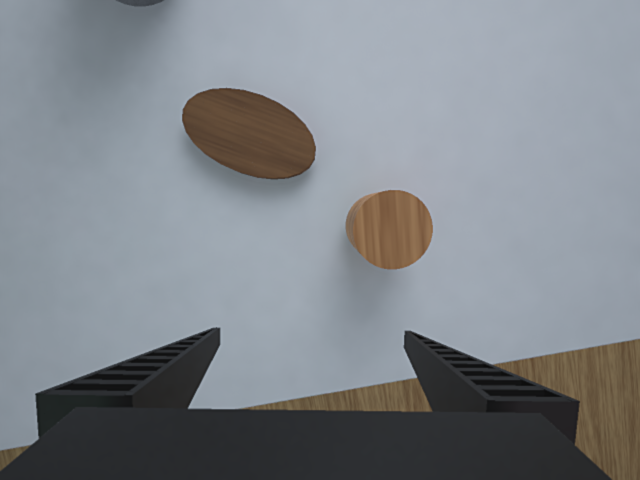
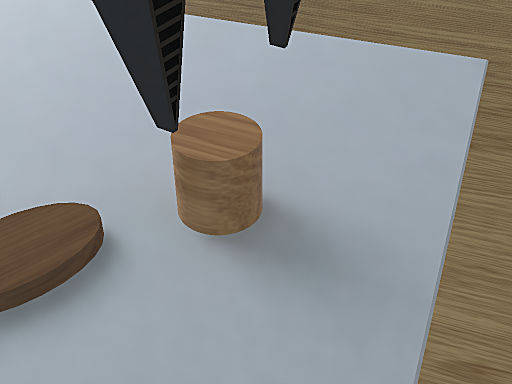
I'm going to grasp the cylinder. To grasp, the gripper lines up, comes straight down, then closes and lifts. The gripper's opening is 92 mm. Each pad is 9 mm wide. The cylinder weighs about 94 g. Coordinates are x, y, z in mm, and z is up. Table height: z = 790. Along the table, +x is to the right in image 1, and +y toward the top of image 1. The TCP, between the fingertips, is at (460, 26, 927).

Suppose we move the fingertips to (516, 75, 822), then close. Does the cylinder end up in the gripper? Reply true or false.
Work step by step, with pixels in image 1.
Open fingertips: (326, 225) and (439, 228)
Their height above the table: 32 mm
Way in: clear.
The fingers overlap it by 27 mm from their tips.
Width at the pads: 58 mm
Once gripped, the pads press on it head-on.
Weight: about 94 g
Center of mass: (384, 227), 1 mm horizontally from the middle of where it's gripped
The pads can hold that.
Answer: true

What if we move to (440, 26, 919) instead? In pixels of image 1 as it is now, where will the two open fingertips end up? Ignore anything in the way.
(185, 330) and (361, 333)

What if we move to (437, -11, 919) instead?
(183, 396) and (355, 399)
